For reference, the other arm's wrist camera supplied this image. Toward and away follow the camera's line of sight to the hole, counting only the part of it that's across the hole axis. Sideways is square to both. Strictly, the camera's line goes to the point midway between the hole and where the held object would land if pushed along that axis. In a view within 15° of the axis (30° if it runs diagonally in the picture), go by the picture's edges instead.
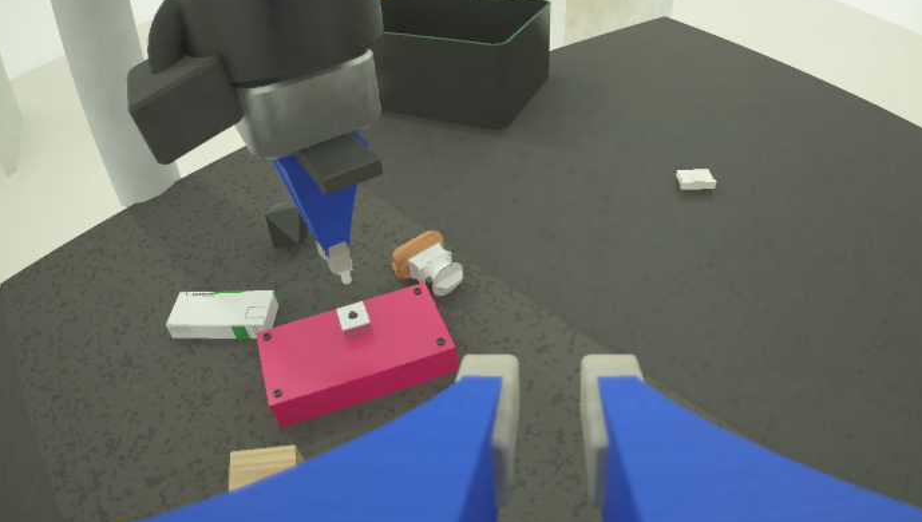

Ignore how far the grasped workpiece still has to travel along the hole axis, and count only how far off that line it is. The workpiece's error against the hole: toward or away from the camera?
Toward
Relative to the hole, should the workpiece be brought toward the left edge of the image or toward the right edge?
It should be brought toward the left edge.
